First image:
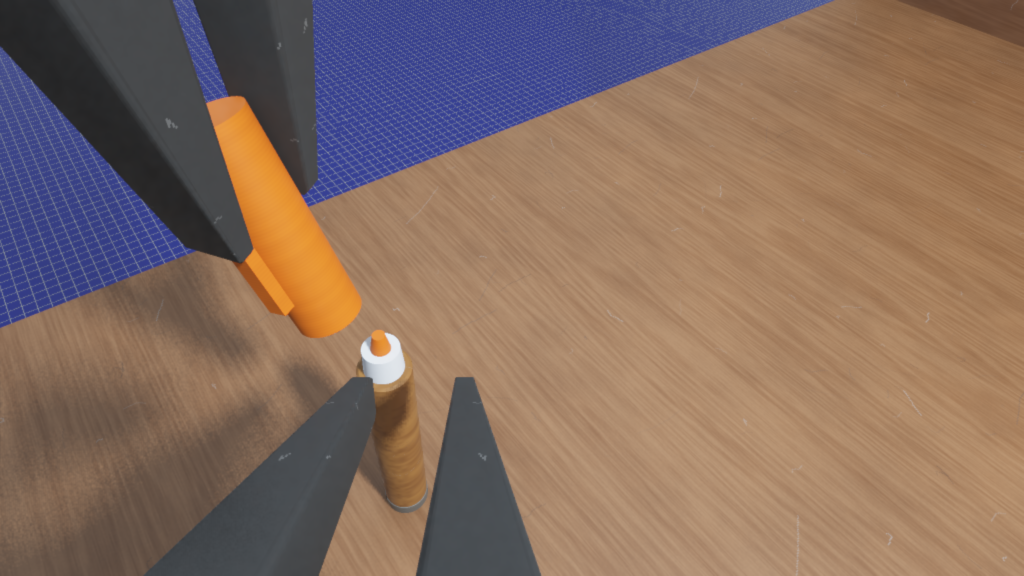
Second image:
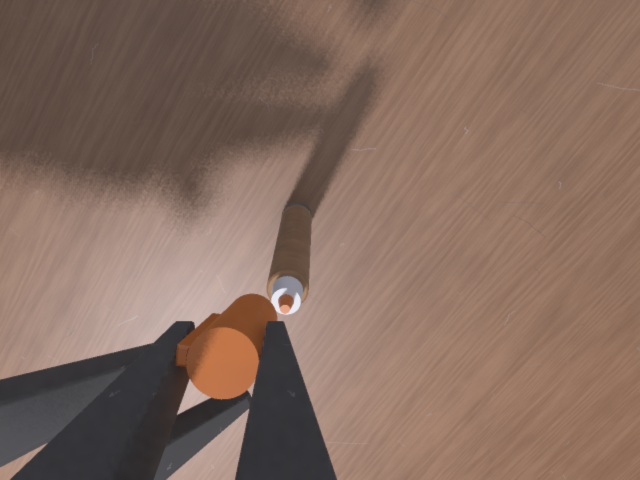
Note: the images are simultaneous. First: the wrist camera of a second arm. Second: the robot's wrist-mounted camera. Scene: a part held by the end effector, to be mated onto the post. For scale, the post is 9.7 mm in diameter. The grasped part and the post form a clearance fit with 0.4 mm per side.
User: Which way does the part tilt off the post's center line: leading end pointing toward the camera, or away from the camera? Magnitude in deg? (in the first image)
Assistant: toward, 12°

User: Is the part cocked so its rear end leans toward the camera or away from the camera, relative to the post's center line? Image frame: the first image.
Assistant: away

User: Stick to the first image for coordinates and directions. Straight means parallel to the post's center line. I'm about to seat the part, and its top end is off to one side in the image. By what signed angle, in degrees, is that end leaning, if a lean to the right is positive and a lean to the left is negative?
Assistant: -14°

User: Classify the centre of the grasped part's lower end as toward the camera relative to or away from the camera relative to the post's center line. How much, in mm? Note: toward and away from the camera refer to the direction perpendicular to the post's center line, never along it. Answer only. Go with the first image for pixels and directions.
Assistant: toward, 3 mm

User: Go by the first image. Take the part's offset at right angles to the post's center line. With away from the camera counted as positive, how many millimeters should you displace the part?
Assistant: 3 mm
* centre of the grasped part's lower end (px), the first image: [330, 314]
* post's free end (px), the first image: [378, 335]
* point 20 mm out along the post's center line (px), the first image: [366, 272]
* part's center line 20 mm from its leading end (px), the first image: [278, 234]
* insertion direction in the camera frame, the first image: [-0.06, 0.67, 0.74]
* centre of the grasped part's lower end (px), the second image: [252, 318]
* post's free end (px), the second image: [284, 309]
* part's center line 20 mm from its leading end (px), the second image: [240, 335]
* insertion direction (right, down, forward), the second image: [0.00, -0.36, 0.93]
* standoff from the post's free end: 14 mm
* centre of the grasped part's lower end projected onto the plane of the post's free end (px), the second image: [258, 294]
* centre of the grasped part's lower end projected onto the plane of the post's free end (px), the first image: [341, 355]
